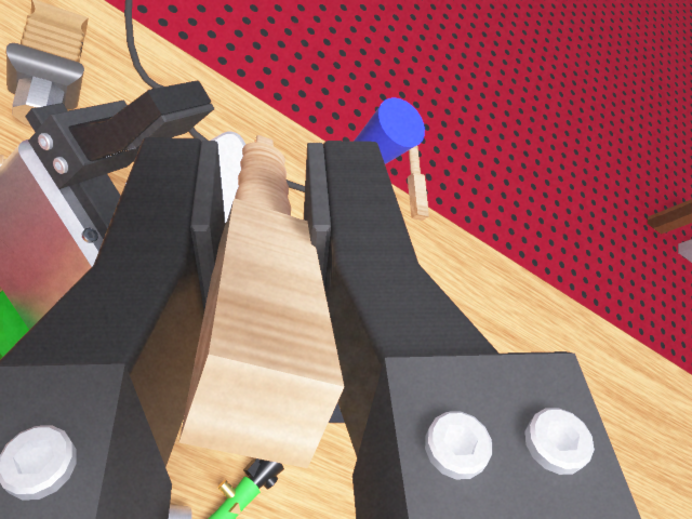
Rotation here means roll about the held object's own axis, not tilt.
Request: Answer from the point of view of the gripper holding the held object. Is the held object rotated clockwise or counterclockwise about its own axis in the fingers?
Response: clockwise

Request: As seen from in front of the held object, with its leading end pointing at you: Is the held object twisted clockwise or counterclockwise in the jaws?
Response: counterclockwise
